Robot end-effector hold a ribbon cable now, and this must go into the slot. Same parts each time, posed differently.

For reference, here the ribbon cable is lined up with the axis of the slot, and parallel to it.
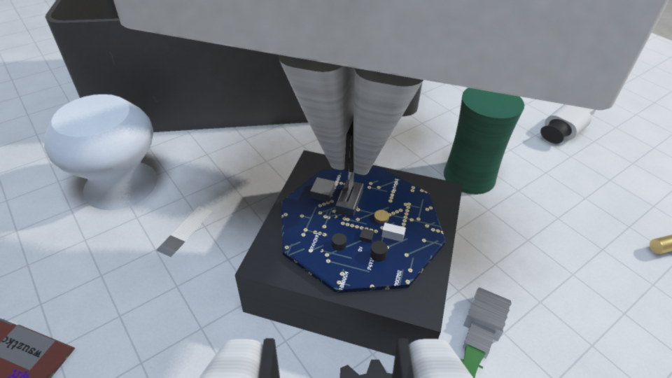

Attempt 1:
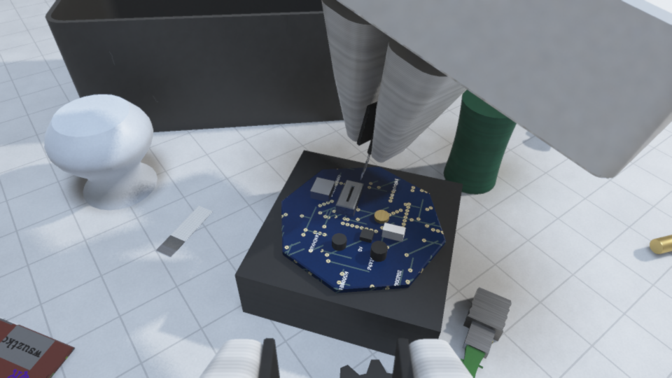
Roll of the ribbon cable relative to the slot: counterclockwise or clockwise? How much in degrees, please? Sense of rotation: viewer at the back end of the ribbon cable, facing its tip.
clockwise, 1.8°

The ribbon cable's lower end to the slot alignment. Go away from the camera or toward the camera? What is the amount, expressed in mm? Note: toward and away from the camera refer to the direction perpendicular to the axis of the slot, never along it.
away, 1 mm

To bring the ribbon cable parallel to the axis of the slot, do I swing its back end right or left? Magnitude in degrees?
left, 9.0°

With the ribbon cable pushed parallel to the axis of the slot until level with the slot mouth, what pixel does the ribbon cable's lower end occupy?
(361, 196)
